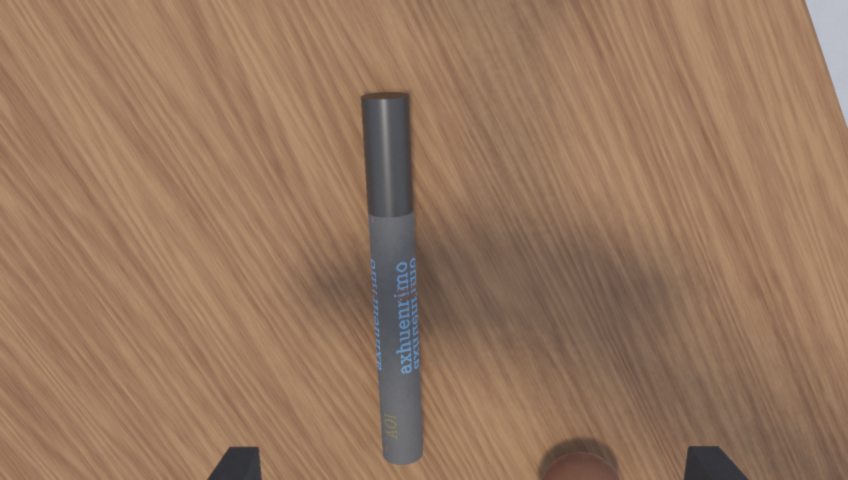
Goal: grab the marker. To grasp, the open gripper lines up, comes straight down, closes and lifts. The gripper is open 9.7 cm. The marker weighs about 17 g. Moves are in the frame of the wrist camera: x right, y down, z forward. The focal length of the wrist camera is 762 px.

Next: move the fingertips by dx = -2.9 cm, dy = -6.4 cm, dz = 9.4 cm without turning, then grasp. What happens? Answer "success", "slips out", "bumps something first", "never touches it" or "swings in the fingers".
success

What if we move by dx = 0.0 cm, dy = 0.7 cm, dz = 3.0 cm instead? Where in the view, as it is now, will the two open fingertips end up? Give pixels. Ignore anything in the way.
(284, 461) and (646, 460)

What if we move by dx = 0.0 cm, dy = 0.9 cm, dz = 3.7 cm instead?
(289, 459) and (639, 459)
